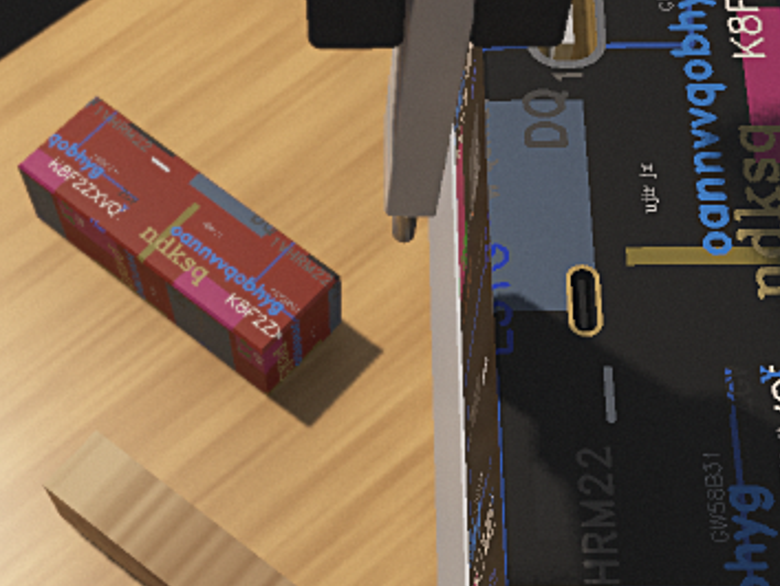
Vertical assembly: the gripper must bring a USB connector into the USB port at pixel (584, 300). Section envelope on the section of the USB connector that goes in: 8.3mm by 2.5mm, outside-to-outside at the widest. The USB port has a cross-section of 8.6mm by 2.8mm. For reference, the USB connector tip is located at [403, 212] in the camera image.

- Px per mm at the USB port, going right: 8.5
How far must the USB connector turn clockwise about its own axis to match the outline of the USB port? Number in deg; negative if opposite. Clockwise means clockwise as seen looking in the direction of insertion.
0
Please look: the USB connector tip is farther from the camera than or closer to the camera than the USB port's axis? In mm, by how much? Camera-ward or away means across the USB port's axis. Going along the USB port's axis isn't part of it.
0.1 mm farther
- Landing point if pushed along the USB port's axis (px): [400, 271]
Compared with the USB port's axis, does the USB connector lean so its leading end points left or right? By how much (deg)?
3° left
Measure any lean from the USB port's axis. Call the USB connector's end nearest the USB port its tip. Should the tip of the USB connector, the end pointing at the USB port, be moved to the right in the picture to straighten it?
Yes
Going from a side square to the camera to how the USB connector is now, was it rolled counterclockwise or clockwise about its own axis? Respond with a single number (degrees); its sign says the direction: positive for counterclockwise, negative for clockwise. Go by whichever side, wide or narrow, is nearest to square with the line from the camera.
+8
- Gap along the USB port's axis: 11.2 mm
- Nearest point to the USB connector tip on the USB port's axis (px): [601, 243]
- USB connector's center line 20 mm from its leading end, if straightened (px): [409, 81]
